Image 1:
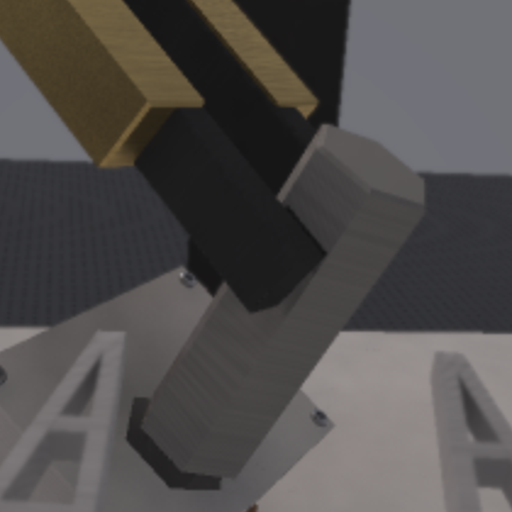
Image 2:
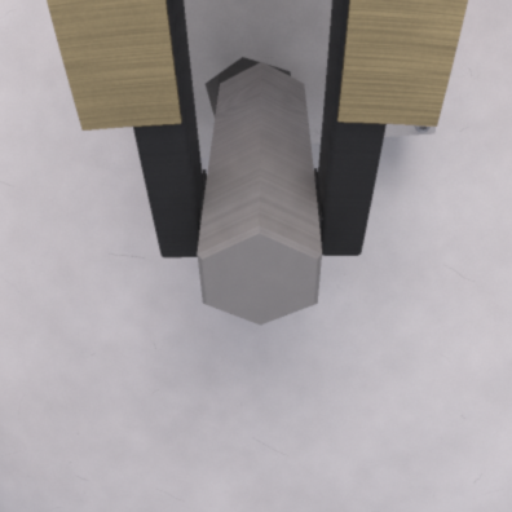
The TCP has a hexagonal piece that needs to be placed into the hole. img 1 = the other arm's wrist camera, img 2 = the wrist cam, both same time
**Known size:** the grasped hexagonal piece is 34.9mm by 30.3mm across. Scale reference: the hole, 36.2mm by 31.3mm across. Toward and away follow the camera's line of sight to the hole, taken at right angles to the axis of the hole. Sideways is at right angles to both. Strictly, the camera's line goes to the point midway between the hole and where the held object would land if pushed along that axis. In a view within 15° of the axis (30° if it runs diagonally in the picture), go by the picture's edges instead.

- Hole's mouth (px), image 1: [176, 443]
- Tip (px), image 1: [191, 438]
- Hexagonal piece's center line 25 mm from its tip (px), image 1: [233, 375]
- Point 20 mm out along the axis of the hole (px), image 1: [216, 400]
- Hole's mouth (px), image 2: [251, 96]
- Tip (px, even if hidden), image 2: [262, 102]
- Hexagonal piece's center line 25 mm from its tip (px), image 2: [261, 135]
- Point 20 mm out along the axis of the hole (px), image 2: [251, 128]
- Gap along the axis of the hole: 2.3 mm
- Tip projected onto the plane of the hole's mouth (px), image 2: [262, 99]
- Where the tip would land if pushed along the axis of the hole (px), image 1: [187, 443]
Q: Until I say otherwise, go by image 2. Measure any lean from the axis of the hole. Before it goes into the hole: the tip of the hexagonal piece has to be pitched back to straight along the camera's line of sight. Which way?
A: Toward the lens
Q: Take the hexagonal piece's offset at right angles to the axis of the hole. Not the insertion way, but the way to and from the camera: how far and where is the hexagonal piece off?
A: 1.1 mm too far from the camera
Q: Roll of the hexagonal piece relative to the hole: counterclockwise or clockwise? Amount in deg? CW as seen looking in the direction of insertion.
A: 9° clockwise
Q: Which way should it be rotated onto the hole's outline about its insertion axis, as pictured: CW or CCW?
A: CCW
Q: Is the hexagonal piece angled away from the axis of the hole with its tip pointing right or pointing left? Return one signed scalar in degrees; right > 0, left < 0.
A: 1
